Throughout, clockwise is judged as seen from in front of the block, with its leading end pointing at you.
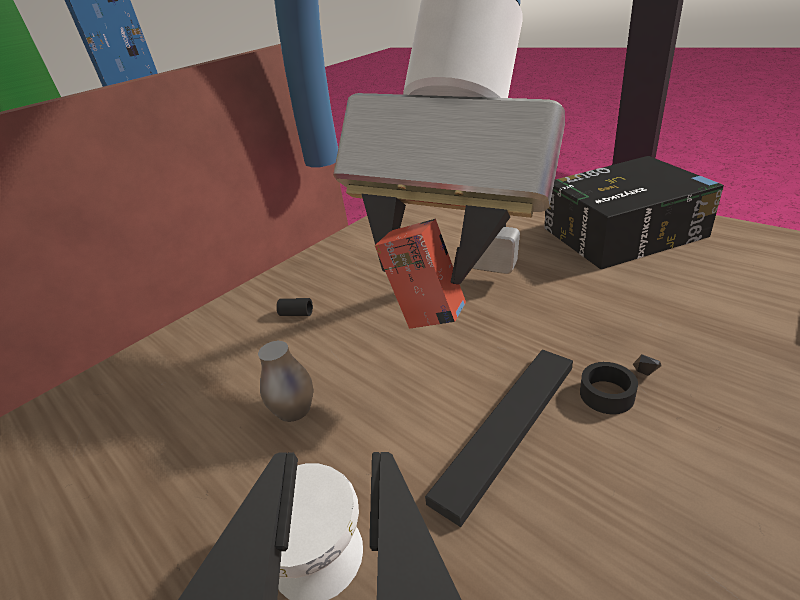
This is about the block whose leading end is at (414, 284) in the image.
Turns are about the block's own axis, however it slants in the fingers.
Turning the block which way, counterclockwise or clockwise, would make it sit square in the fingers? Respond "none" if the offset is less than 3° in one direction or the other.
Clockwise
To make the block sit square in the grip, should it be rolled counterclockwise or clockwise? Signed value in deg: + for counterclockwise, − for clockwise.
-22
